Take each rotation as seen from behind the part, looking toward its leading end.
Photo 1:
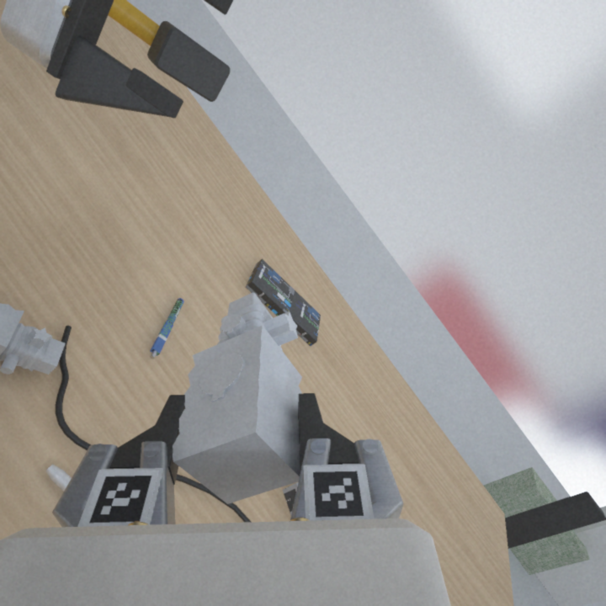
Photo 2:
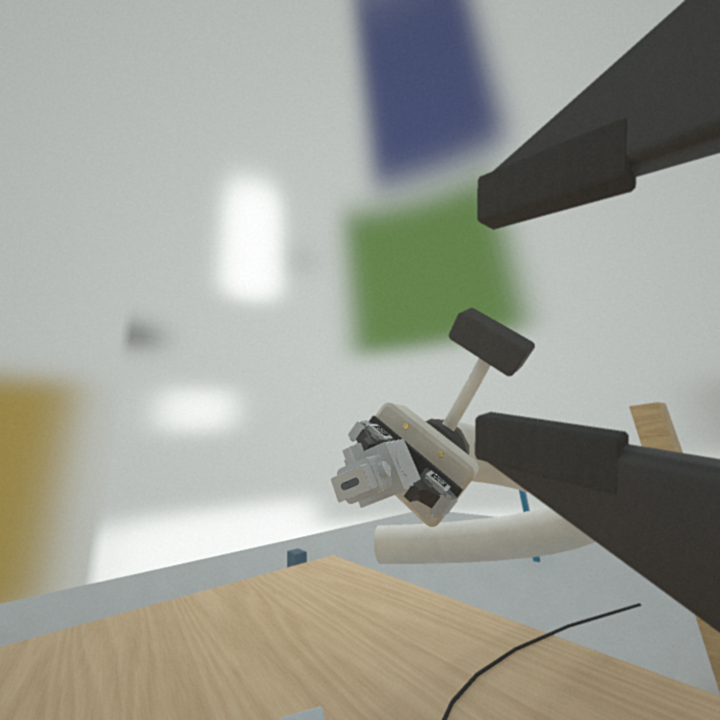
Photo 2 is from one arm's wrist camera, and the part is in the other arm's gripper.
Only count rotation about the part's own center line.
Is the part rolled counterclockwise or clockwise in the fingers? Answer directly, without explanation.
Counterclockwise

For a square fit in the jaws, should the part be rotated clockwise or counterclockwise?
Clockwise

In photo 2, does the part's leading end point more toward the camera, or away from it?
Toward
